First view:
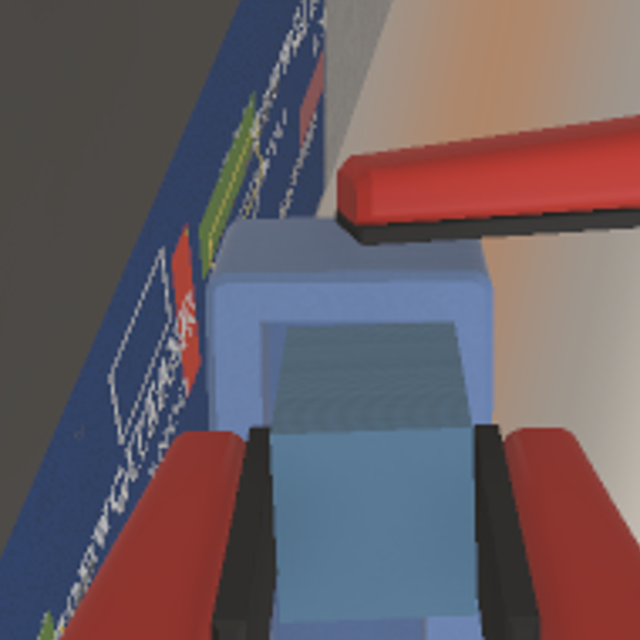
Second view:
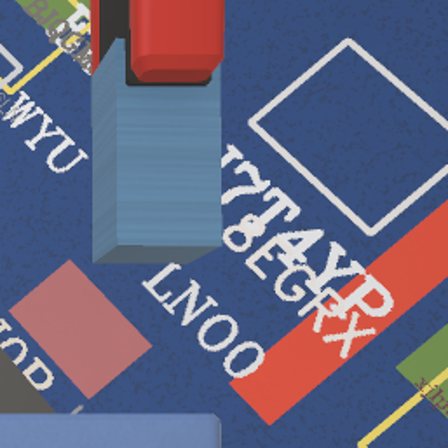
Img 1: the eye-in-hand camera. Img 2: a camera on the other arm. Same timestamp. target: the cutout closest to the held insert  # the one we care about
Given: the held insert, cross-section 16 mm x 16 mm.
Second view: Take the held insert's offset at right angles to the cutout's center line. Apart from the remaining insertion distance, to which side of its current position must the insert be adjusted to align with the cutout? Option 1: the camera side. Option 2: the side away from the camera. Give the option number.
2
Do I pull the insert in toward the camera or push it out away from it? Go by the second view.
Push it out away from the camera, 1 mm.
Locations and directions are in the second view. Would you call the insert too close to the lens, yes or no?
Yes
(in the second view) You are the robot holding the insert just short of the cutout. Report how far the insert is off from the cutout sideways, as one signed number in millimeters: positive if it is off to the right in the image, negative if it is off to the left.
+8 mm
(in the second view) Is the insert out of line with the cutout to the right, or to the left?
right
